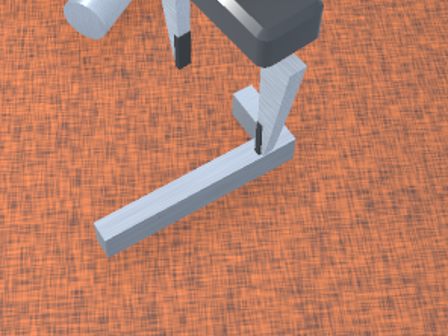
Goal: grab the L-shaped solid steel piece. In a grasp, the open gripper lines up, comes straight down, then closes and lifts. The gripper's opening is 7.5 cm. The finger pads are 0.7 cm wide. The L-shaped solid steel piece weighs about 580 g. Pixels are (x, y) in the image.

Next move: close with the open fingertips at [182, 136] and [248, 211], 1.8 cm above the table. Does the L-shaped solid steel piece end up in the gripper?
Yes.
